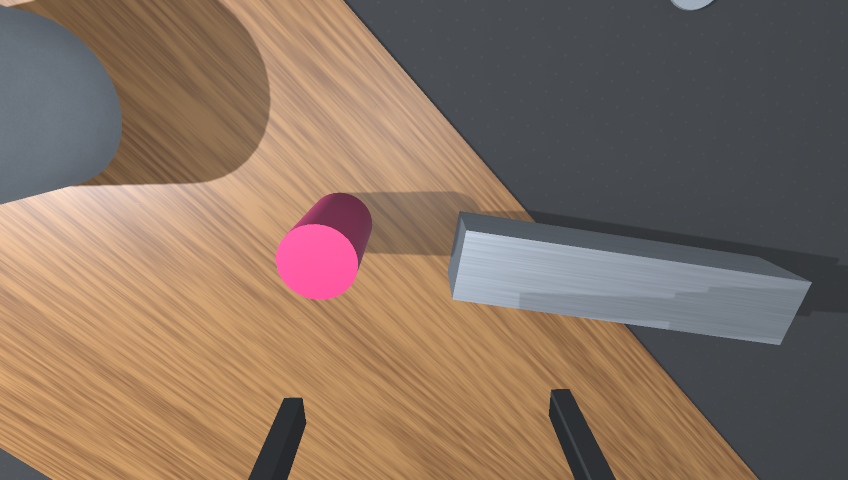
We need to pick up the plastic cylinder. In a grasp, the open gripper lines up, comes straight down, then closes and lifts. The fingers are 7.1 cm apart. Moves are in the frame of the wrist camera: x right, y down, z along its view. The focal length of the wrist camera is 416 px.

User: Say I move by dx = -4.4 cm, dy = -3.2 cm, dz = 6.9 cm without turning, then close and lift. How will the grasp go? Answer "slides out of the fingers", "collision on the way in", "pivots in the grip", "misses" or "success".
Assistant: slides out of the fingers

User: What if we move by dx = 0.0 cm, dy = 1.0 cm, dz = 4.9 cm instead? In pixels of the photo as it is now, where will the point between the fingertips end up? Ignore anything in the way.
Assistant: (426, 382)

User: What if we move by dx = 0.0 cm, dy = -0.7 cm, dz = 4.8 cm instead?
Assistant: (426, 340)

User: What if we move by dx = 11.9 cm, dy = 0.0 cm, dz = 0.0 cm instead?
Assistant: (838, 405)

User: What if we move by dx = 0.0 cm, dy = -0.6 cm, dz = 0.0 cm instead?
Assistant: (427, 384)
